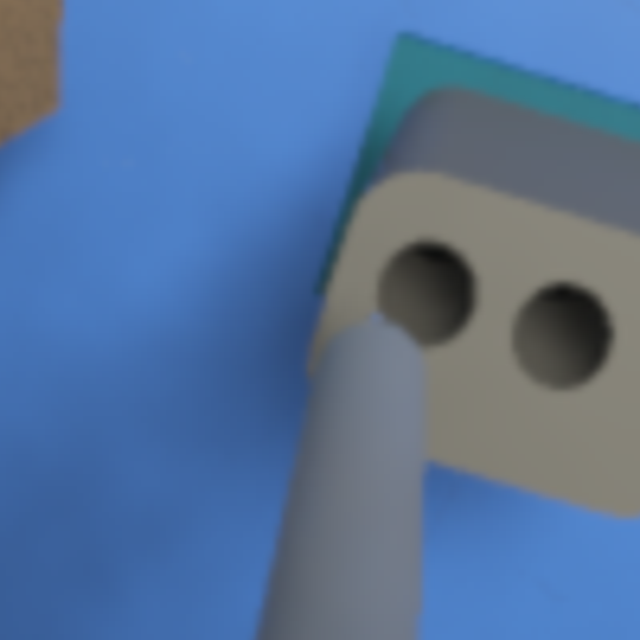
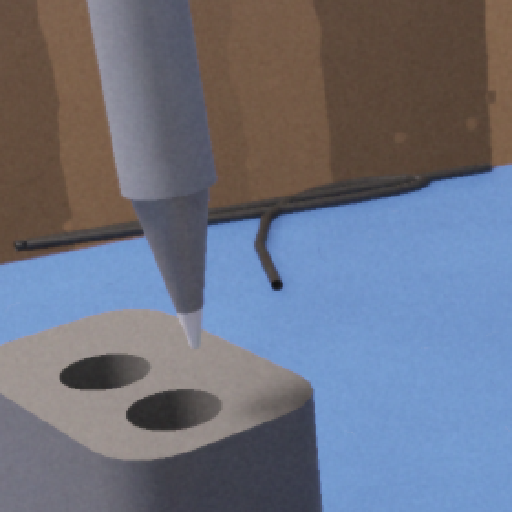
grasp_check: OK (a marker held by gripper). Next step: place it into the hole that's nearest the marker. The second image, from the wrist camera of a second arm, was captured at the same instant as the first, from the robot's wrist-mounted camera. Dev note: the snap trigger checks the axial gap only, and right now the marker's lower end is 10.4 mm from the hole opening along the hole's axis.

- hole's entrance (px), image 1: [426, 293]
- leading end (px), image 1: [377, 317]
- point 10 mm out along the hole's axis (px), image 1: [420, 317]
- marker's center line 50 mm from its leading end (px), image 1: [357, 482]
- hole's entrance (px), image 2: [174, 409]
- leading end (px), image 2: [196, 347]
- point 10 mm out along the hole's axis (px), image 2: [166, 343]
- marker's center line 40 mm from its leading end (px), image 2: [147, 54]
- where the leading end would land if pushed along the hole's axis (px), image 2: [203, 417]
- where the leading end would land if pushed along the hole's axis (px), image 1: [386, 293]
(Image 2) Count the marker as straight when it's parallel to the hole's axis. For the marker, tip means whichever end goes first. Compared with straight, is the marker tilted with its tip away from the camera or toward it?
It's tilted with its tip toward the camera.
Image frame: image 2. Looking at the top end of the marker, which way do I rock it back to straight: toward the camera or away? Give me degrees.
Toward the camera, 3°
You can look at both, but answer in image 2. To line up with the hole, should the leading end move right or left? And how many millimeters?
left, 3.8 mm
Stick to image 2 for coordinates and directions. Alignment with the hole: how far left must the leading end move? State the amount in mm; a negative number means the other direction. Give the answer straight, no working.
3.8
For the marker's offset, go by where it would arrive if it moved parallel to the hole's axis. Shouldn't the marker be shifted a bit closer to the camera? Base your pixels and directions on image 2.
No
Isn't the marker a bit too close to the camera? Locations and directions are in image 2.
Yes
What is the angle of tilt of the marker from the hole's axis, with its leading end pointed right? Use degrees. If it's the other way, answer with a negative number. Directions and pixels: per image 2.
3
